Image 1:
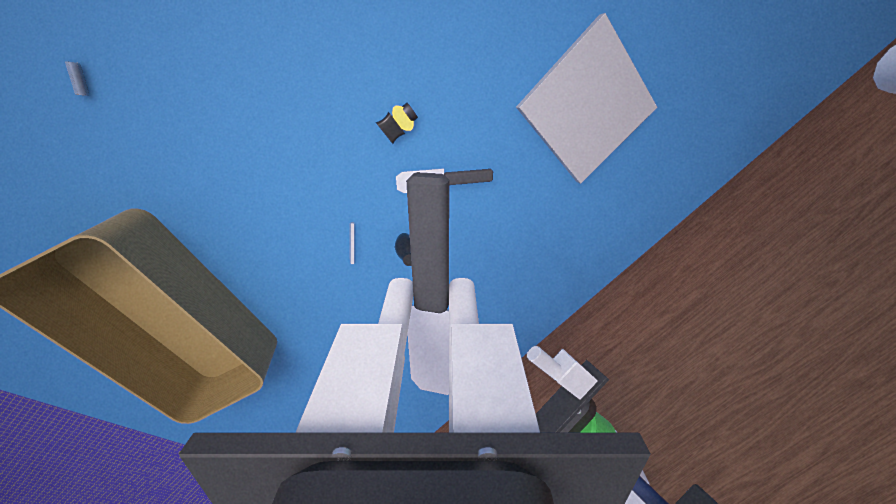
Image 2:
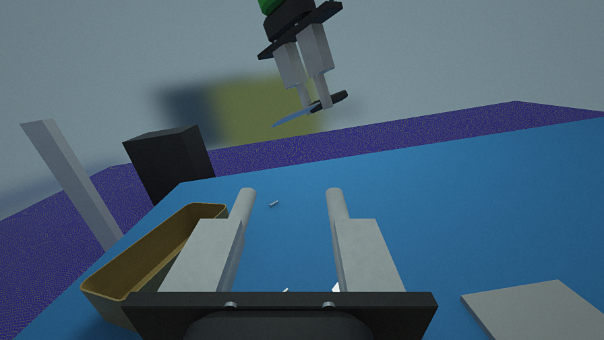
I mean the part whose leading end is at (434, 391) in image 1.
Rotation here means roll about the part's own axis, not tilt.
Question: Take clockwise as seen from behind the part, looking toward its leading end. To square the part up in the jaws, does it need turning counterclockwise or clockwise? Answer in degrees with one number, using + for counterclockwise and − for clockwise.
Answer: 13
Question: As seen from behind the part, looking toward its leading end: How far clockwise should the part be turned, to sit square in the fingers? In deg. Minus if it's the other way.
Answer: -13
